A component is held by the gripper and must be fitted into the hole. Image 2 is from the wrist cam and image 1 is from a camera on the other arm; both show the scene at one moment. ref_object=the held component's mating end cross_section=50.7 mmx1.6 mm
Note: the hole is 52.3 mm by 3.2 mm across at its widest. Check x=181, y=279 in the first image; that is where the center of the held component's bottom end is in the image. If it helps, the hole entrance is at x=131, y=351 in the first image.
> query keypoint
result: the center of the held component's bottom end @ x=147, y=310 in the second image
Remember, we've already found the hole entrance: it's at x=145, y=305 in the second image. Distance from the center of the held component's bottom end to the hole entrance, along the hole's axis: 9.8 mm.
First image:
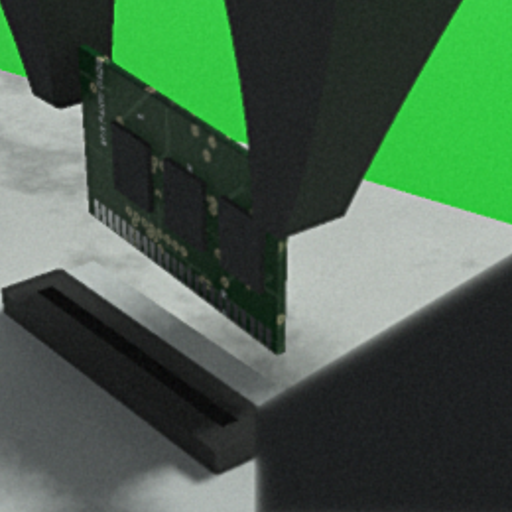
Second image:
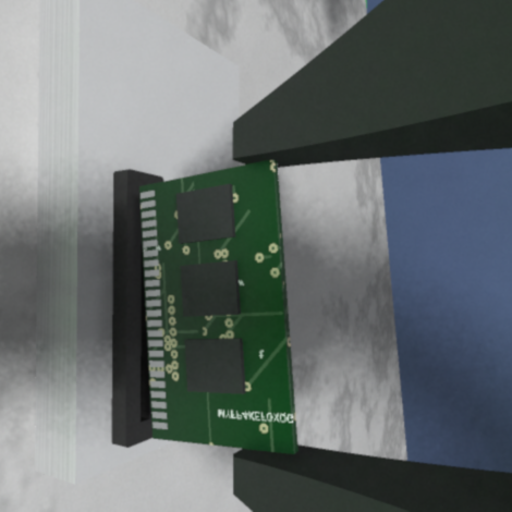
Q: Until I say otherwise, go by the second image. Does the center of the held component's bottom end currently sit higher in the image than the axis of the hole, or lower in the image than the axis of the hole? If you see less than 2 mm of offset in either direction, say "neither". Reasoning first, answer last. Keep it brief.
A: Leading end at x=147, y=310, hole at x=145, y=305
Gap along the axis ≈ 9.8 mm
Pushed straight in, it lands at x=113, y=308
Its miss has a component of 4.1 px down in the image
Scale that way ≈ 4.54 px/mm
Offset = 4.1 / 4.54 = 0.9 mm
Answer: neither

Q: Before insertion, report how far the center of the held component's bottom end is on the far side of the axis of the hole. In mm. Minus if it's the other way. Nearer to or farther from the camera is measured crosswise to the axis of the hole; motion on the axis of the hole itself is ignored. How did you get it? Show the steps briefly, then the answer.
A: The second image: leading end at x=147, y=310, hole at x=145, y=305
The first image: leading end at x=181, y=279, hole at x=131, y=351
Let g be the gap along the axis, d the offset away from the second image's camera, and s the offset downward in the second image
s ≈ 0.9 mm
In the second image it looks 0.5 mm out along the axis: 0.74 g + 0.67 d = 0.5
In the first image it looks 11.2 mm out along the axis: 0.85 g - 0.24 d + 0.46 s = 11.2
Solving: g = 9.8 mm, d = -10.1 mm
Answer: -10.1

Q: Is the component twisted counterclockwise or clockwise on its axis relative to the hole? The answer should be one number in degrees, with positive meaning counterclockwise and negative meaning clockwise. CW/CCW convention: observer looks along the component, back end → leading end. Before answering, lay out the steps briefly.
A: Across its leading end, its midline runs from x=141, y=189 to x=154, y=434
Matched to the hole, that would run from x=141, y=189 to x=154, y=434
So it's rolled about 0°
Answer: 0

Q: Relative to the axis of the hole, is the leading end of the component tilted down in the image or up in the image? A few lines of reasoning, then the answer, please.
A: Leading end at x=147, y=310
30 mm back along its center line: x=282, y=303
If it were straight, that would be at x=279, y=317
The difference has a component of 14.0 px up in the image
At about 5.82 px/mm, that's 14.0 / 5.82 = 2.4 mm
Its back end leans asin(2.4 / 30) = 5° that way, so its leading end points down in the image
Answer: Down

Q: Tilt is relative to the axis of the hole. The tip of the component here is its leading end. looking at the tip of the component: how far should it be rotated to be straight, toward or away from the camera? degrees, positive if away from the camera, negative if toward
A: +3°

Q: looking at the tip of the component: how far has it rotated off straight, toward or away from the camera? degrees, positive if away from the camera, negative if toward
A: -3°
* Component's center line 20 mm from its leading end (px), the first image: x=178, y=169
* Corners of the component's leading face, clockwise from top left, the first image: x=90, y=215, x=98, y=212, x=282, y=351, x=274, y=355
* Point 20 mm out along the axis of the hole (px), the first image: x=126, y=240
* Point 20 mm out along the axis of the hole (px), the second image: x=217, y=309
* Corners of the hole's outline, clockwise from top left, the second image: x=141, y=191, x=150, y=193, x=149, y=418, x=140, y=422
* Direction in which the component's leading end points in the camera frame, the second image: [-0.86, 0.09, 0.50]
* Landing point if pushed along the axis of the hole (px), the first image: x=182, y=331

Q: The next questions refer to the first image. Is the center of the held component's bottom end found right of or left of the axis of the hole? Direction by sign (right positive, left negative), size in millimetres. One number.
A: 8.4

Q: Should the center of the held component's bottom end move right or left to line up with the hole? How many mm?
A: Left, 8.4 mm
